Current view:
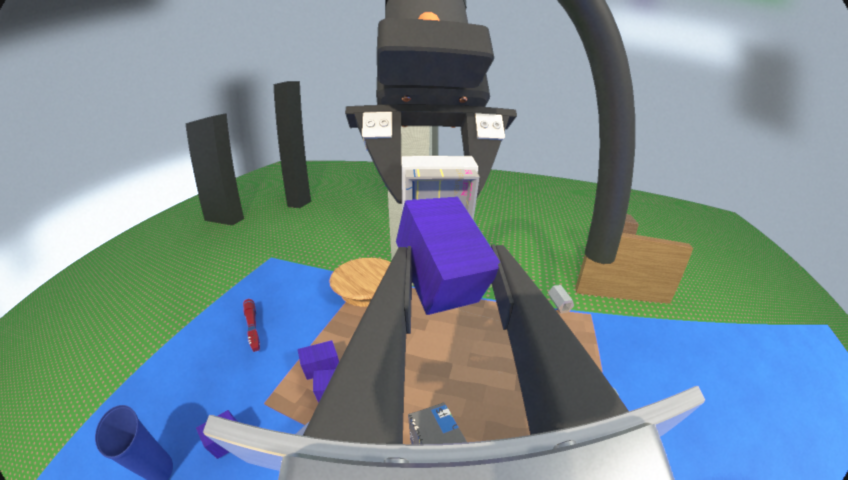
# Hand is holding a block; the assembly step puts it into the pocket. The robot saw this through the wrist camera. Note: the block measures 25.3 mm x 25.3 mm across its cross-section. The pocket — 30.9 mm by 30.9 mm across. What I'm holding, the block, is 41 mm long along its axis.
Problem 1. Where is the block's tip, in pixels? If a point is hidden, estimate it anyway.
(425, 218)

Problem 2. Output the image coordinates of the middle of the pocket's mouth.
(441, 208)

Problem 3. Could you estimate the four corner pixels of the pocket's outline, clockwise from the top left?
(412, 182), (472, 182), (466, 231), (411, 232)

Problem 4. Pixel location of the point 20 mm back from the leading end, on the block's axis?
(442, 251)

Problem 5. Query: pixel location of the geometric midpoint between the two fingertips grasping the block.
(451, 258)

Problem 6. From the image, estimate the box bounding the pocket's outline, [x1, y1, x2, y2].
[411, 182, 472, 232]

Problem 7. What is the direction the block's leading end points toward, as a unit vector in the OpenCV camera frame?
[-0.35, -0.73, 0.59]

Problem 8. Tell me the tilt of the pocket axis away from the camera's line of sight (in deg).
33 degrees

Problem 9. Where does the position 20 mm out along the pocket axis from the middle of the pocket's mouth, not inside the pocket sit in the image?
(446, 230)

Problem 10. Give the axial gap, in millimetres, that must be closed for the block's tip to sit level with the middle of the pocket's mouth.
21 mm

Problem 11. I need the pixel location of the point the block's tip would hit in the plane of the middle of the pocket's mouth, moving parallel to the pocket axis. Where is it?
(421, 196)

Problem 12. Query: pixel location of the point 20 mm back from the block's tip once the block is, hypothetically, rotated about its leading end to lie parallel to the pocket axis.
(430, 246)

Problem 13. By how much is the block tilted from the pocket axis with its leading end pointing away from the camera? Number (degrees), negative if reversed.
-16

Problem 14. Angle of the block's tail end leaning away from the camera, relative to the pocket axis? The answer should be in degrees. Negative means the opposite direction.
16

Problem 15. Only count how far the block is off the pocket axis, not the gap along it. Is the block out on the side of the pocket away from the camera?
No

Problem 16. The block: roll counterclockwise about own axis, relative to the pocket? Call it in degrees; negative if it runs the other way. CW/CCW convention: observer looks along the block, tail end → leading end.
-9

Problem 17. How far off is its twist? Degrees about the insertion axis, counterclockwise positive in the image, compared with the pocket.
-9

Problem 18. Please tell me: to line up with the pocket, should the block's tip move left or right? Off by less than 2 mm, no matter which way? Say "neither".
right

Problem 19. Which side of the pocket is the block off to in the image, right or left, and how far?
Left, 9 mm

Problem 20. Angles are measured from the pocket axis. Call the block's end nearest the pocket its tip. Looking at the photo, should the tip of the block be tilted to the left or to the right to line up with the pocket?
To the right.

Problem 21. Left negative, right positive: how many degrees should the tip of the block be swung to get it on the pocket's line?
13°

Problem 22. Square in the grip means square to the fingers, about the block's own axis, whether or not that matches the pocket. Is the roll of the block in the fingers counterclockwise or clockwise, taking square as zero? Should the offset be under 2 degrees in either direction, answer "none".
clockwise
